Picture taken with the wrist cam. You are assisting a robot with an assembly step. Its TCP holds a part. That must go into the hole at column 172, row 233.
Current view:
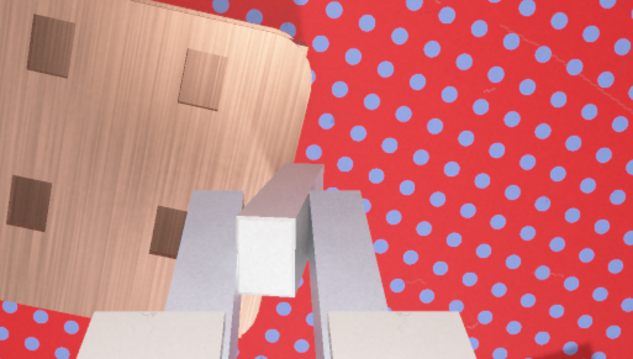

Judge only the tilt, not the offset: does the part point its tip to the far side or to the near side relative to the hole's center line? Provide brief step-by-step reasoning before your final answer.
If it were straight, the part would be seen about 17° from end-on
It's seen about 12° from end-on
Its back end leans 17 - 12 = 5° to the near side, so its tip points to the far side
Final answer: Far side
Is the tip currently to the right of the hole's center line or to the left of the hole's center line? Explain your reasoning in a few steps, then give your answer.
Tip at (304, 189), hole at (172, 233)
Gap along the axis ≈ 1.7 mm
Pushed straight in, it lands at (304, 187)
Its miss has a component of 121.4 px right
Scale that way ≈ 3.14 px/mm
Offset = 121.4 / 3.14 = 38.7 mm
Final answer: Right
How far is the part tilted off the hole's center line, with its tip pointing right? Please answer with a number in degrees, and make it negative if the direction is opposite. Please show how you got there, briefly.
Tip at (304, 189)
50 mm back along its center line: (281, 228)
If it were straight, that would be at (313, 249)
The difference has a component of 34.8 px left
At about 4.19 px/mm, that's 34.8 / 4.19 = 8.3 mm
Its back end leans asin(8.3 / 50) = 10° that way, so its tip points right
Final answer: +10
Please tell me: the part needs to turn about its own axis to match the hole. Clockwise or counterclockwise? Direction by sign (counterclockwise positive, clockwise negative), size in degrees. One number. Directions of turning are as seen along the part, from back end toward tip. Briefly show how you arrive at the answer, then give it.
Across its tip, its midline runs from (287, 188) to (321, 189)
Matched to the hole, that would run from (287, 184) to (320, 193)
So it's rolled about 13° counterclockwise
Final answer: -13
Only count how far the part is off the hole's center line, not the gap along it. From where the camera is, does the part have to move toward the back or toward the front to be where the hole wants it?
back
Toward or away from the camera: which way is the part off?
Toward the camera
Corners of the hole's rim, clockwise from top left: (157, 205), (196, 213), (186, 261), (148, 253)
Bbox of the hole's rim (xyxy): [148, 205, 196, 261]
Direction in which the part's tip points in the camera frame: [0.15, -0.13, 0.98]
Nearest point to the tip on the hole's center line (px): (171, 235)
